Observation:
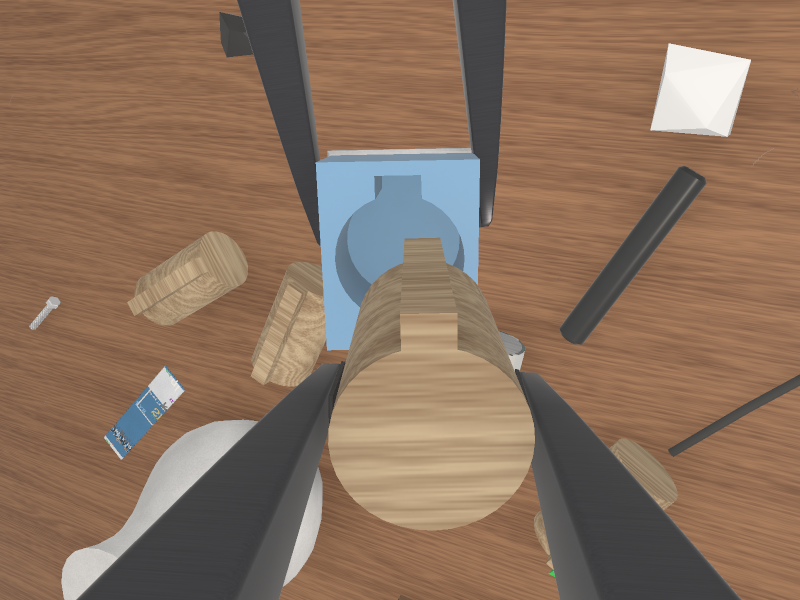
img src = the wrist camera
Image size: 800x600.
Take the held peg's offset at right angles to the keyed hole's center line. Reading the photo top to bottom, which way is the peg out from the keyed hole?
Toward the bottom

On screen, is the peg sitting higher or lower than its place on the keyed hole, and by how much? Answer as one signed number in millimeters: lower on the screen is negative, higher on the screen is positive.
-10.3 mm

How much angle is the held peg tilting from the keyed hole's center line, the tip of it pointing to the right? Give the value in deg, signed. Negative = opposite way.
-1.4

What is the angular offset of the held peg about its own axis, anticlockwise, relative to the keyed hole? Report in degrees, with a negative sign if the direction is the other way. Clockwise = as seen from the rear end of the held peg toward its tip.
0.6

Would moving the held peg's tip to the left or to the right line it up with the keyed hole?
left

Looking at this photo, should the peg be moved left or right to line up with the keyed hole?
It should be moved left.

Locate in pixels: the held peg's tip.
(424, 323)

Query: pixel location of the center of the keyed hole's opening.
(399, 259)

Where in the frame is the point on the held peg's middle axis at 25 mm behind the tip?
(426, 360)

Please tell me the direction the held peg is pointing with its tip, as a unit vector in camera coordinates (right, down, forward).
[0.02, -0.29, 0.96]

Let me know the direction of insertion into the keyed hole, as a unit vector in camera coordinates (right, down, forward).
[0.04, -0.29, 0.95]

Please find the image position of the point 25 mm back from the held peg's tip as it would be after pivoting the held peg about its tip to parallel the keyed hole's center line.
(423, 360)

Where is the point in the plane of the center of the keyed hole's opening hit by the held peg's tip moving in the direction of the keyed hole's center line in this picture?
(424, 292)

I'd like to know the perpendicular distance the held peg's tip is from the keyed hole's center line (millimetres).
12.9
